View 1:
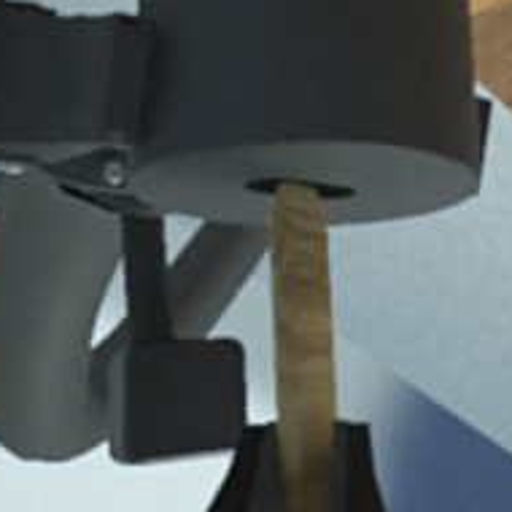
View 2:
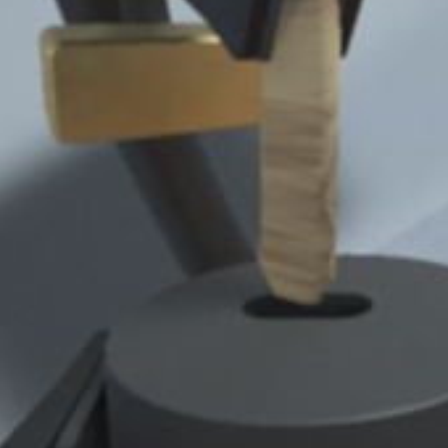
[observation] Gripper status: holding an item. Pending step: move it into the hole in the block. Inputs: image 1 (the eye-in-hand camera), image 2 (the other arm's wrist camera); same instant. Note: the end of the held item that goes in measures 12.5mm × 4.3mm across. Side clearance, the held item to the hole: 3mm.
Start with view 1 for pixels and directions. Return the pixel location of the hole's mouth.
(301, 189)

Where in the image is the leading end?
(297, 187)

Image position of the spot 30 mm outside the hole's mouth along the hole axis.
(302, 390)

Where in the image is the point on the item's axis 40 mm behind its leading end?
(310, 467)

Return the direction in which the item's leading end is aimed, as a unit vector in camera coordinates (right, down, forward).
[-0.06, -0.98, 0.20]

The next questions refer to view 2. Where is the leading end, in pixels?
(296, 296)

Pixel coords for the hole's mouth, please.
(307, 305)

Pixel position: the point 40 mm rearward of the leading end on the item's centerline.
(301, 12)

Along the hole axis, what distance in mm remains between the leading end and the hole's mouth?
0 mm

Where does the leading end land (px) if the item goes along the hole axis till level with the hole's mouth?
(296, 299)

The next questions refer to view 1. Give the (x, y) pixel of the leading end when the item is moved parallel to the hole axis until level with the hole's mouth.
(297, 184)

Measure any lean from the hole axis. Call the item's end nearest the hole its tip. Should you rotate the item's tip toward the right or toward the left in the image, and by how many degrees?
Toward the right, 2°

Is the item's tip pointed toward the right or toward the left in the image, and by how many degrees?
Toward the left, 2°

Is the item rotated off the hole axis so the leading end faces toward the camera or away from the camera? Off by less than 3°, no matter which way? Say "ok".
ok

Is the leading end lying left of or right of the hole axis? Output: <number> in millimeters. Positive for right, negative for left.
-1

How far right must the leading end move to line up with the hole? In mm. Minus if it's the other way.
1

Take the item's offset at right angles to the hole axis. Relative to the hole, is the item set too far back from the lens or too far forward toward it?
Too far forward toward the lens, 3 mm.

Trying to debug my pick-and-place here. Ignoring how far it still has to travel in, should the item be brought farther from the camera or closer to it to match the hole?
Farther

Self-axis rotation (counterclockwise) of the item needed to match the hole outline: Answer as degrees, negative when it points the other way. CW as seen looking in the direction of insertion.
29

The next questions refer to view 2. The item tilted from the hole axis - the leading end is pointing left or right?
Left
